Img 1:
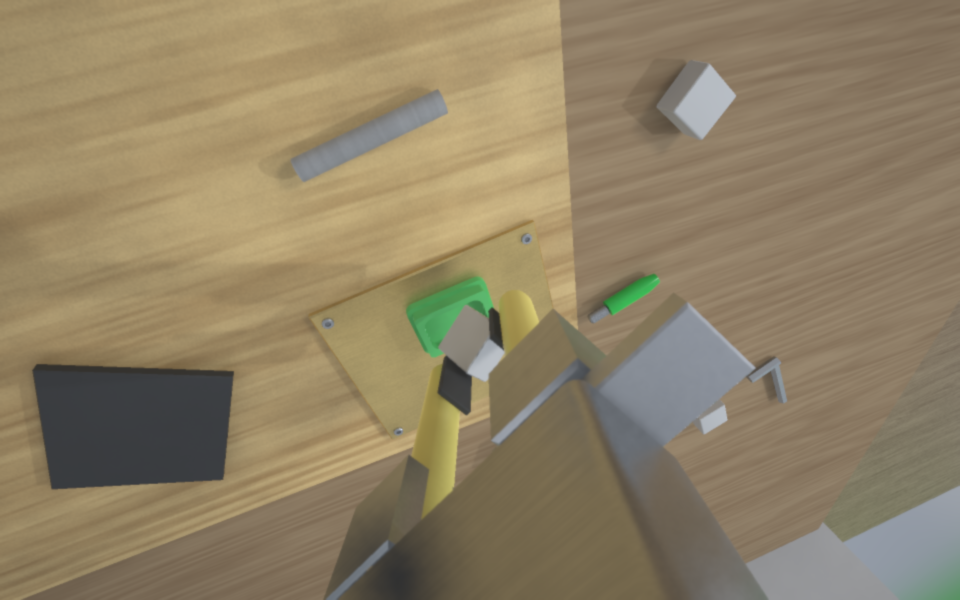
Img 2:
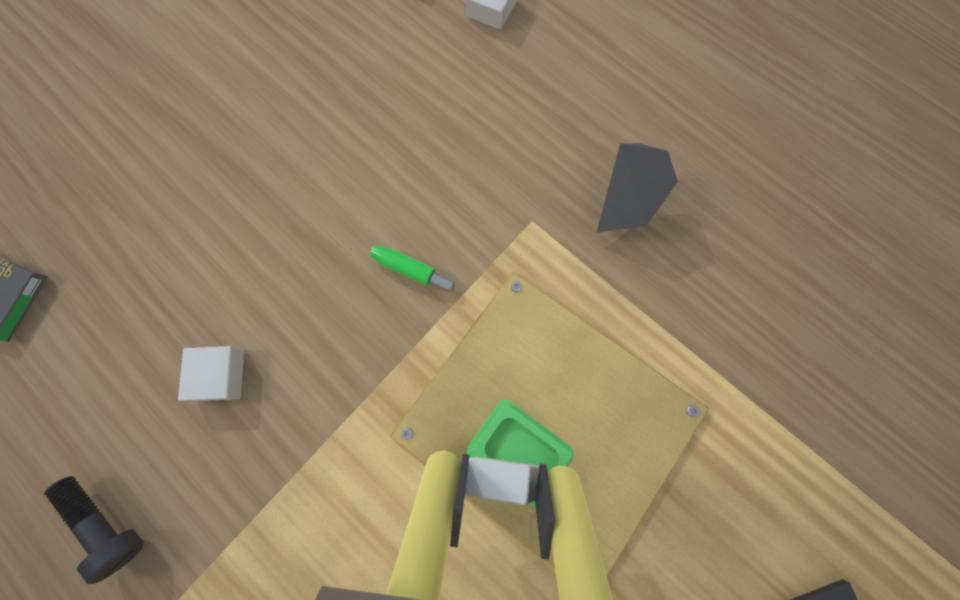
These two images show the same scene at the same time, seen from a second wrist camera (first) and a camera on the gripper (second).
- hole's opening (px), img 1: x=457, y=325
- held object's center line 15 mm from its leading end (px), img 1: x=481, y=346
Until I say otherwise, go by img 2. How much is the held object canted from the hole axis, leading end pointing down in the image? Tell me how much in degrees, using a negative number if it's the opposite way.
7
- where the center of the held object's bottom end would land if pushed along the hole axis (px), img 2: x=509, y=473
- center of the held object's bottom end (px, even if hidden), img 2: x=511, y=478
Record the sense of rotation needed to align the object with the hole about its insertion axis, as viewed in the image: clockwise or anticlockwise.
clockwise
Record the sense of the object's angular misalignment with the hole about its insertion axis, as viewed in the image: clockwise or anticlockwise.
anticlockwise
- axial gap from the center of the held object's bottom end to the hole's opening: 14 mm
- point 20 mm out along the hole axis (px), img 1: x=471, y=354
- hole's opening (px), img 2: x=521, y=453
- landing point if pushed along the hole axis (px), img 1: x=451, y=311
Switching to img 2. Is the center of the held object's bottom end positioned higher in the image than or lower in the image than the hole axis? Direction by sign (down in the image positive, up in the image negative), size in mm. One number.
7
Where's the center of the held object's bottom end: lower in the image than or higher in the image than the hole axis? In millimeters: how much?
lower, 7 mm
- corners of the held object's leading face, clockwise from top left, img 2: x=487, y=459, x=540, y=467, x=537, y=499, x=483, y=490
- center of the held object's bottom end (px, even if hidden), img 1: x=460, y=331
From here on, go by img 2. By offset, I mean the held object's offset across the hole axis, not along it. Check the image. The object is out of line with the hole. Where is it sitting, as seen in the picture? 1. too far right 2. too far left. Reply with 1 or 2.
2
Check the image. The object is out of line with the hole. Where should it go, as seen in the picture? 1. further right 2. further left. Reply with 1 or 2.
1
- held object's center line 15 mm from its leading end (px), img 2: x=501, y=480
